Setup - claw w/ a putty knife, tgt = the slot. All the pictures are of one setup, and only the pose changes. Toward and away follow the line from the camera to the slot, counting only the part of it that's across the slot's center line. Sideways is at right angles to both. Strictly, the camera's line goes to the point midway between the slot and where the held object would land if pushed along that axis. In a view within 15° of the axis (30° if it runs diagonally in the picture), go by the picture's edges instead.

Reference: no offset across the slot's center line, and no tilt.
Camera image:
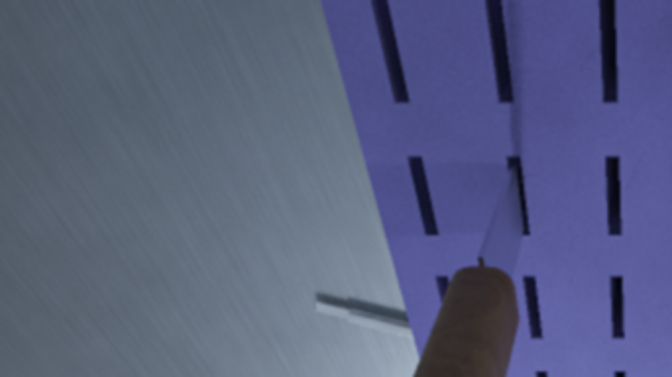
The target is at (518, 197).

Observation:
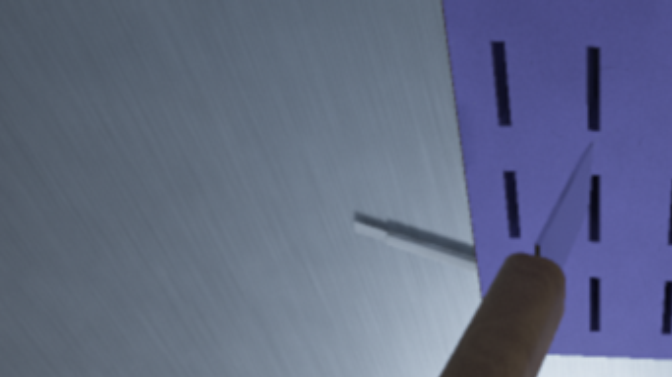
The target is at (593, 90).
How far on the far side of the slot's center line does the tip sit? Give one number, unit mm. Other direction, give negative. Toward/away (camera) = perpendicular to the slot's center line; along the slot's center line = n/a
+10.1
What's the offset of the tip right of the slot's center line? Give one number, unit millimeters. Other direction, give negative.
+2.3
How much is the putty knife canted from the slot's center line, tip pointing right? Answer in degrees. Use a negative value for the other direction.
+8
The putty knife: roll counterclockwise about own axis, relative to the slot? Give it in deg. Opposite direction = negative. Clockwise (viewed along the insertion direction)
-5
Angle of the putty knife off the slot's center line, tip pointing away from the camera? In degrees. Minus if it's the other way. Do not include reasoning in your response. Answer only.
-5

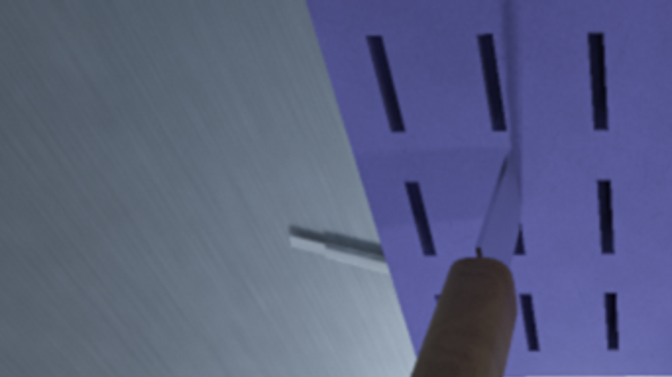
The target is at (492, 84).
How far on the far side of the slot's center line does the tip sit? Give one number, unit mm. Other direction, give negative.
+16.8
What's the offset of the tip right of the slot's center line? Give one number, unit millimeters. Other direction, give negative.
+11.7
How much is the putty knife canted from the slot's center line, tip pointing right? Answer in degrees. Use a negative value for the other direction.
0
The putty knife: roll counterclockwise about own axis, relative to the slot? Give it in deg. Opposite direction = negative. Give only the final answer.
-1
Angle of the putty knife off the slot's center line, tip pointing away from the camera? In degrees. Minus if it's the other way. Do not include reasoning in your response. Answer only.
0

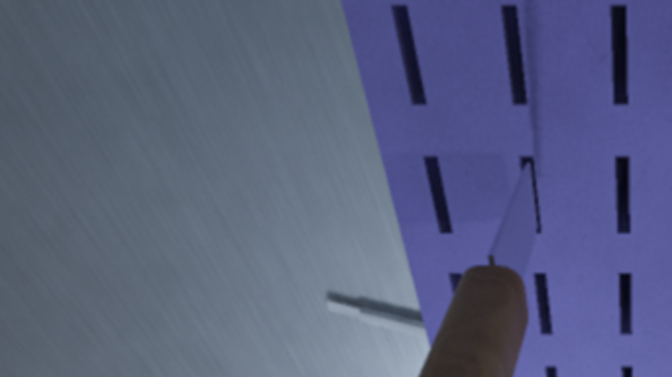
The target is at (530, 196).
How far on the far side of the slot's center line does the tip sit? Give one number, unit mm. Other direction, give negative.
-2.9
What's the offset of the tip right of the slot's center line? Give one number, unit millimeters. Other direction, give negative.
+0.4
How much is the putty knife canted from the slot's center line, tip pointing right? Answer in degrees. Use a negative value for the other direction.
+1
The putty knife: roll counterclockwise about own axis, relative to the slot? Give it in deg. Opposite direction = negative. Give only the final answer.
0
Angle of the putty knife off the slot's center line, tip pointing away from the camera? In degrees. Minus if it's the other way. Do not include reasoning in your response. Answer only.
-1

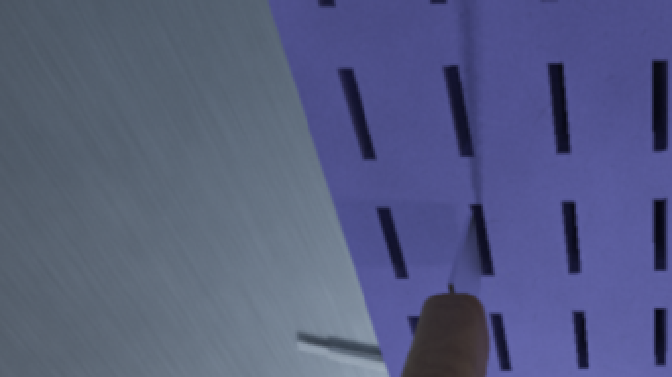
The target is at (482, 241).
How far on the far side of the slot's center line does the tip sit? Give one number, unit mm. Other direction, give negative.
-1.5
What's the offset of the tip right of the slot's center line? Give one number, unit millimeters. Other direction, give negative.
-1.4
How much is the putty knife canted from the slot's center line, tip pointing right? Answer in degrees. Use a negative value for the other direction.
-2
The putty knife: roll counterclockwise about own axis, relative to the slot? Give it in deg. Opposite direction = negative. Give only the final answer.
-1
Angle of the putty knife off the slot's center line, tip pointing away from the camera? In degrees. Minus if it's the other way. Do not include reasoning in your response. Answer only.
+6

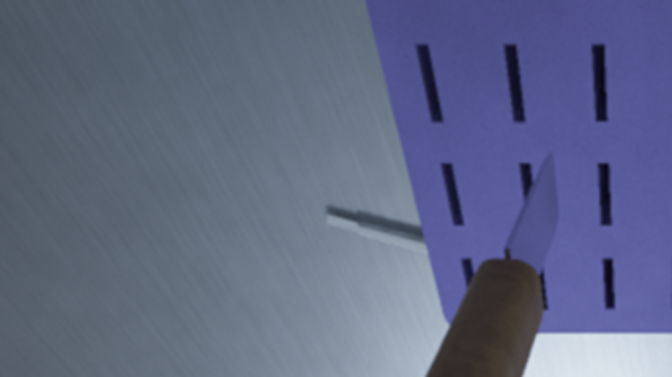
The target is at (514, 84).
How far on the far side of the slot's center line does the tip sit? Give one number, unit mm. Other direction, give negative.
+1.8
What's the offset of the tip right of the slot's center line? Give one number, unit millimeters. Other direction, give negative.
+16.1
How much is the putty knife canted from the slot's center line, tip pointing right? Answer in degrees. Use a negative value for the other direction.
+4
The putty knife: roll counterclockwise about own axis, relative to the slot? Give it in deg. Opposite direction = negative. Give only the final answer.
0

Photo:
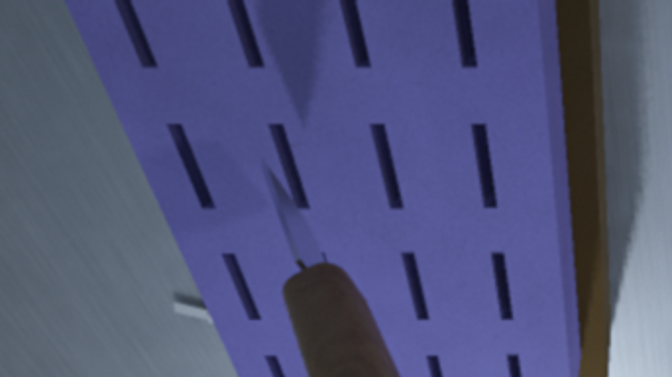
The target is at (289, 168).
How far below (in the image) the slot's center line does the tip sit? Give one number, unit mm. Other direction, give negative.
+0.9
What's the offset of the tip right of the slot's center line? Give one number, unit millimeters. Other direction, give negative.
+3.0
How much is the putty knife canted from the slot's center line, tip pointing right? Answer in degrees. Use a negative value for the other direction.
-27
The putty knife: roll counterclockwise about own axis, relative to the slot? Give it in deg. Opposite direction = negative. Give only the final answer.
+16
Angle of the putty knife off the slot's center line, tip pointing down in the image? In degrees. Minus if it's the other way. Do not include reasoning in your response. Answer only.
-6

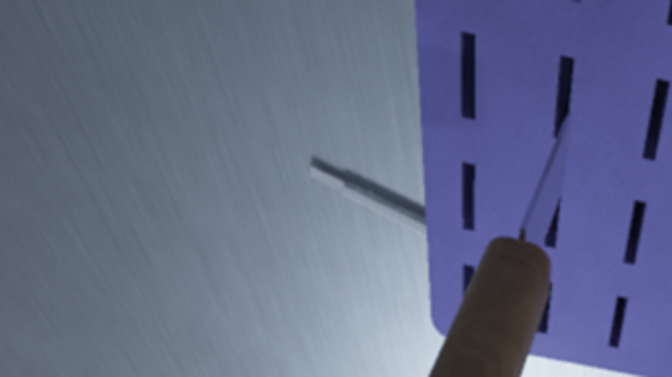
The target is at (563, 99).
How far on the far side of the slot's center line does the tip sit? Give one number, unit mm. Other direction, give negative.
+1.2
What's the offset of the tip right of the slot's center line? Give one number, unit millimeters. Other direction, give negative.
+4.3
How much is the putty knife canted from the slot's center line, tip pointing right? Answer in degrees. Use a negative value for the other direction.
+2
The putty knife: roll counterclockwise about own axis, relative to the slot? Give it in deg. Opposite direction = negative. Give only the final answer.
-1
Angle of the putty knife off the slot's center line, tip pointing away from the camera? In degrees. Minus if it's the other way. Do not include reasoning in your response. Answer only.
-5
